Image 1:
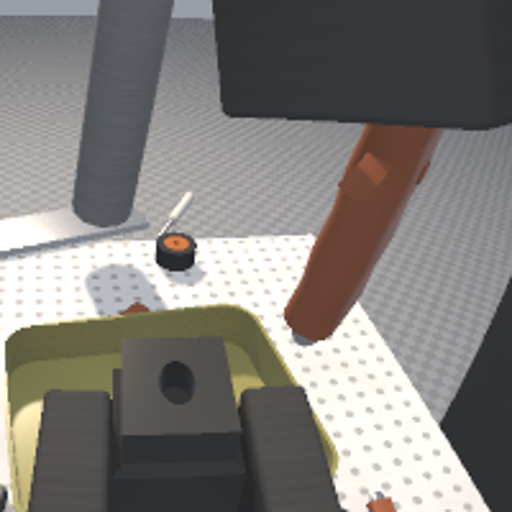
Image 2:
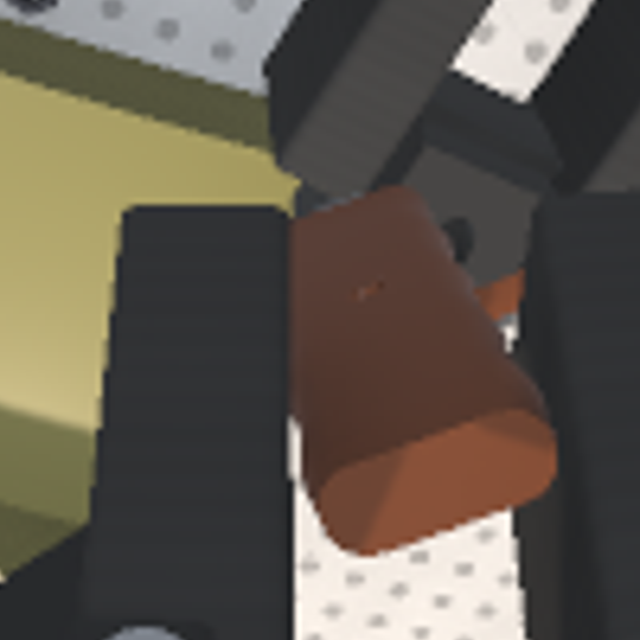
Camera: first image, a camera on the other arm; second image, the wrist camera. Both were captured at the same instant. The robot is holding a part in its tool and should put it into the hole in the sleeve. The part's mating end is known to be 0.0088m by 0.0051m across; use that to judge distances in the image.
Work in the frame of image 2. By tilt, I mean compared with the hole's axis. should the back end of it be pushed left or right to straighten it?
left
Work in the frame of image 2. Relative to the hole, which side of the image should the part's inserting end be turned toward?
Right
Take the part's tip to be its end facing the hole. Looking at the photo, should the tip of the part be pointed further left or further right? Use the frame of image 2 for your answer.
It should be pointed further right.
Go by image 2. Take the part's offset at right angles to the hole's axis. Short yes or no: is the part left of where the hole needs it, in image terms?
Yes
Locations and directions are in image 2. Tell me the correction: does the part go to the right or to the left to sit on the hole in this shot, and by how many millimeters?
To the right, 8 millimeters
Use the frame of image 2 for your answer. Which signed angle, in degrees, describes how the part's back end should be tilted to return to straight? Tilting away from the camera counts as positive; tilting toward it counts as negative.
+13°
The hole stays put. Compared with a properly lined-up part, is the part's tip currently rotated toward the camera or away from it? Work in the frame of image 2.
The tip is rotated 13° away from the camera.
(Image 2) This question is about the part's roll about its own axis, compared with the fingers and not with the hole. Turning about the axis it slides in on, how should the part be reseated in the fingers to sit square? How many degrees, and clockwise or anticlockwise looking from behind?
19 degrees clockwise
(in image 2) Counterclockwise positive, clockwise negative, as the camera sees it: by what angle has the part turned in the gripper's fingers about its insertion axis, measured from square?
19°
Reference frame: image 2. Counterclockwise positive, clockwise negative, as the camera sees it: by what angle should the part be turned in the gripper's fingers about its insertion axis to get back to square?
-19°
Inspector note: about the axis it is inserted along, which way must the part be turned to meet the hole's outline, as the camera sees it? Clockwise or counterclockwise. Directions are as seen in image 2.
counterclockwise
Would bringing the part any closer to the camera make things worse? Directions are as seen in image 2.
Yes
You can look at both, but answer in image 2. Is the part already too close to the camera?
Yes
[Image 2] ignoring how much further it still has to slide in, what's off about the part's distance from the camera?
it's too close
